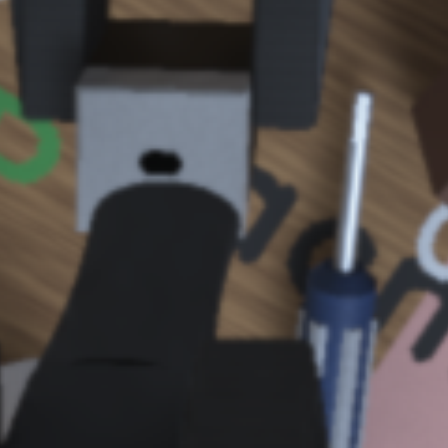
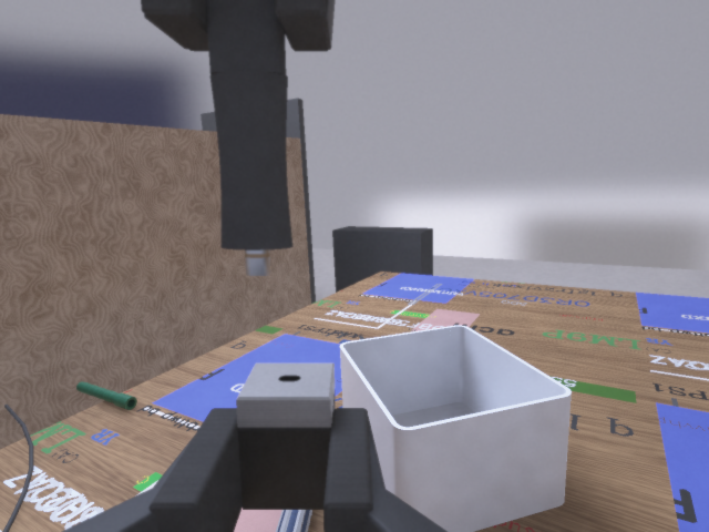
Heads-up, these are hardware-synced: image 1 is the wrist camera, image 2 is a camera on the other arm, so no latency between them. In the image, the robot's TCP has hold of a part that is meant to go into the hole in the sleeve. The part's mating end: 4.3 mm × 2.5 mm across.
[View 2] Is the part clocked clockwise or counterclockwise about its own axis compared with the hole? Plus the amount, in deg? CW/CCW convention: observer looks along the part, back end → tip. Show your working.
Across its tip, its midline runs from (246, 274) to (270, 274)
Matched to the hole, that would run from (246, 274) to (270, 274)
So it's rolled about 0°
=> 0 deg

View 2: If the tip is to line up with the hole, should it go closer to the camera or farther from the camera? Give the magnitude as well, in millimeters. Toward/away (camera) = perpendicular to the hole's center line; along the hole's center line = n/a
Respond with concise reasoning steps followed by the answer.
View 2: tip at (258, 274), hole at (289, 378)
View 1: tip at (173, 196), hole at (160, 163)
Let g be the gap along the axis, d the offset away from view 2's camera, and s the offset to the right in view 2
s ≈ -4.9 mm
In view 2 it looks 17.8 mm out along the axis: 0.9 g + 0.44 d + 0.01 s = 17.8
In view 1 it looks 2.3 mm out along the axis: 0.4 g + 0.82 d + 0.41 s = 2.3
Solving: g = 22.7 mm, d = -5.8 mm
=> 5.8 mm farther

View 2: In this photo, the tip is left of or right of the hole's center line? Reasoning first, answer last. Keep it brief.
Tip at (258, 274), hole at (289, 378)
Gap along the axis ≈ 22.7 mm
Pushed straight in, it lands at (264, 394)
Its miss has a component of 26.1 px left
Scale that way ≈ 5.32 px/mm
Offset = 26.1 / 5.32 = 4.9 mm
=> left

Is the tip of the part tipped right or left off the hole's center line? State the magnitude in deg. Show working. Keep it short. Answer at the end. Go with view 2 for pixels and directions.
Tip at (258, 274)
30 mm back along its center line: (249, 90)
If it were straight, that would be at (249, 90)
The difference has a component of 0.0 px left
At about 6.46 px/mm, that's 0.0 / 6.46 = 0.0 mm
Its back end leans asin(0.0 / 30) = 0° that way
=> 0 deg
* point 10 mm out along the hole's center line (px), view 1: (147, 205)
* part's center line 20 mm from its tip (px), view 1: (141, 314)
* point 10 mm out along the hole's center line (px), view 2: (288, 330)
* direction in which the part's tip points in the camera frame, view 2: [0.00, 0.98, 0.20]
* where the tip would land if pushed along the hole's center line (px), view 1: (198, 102)
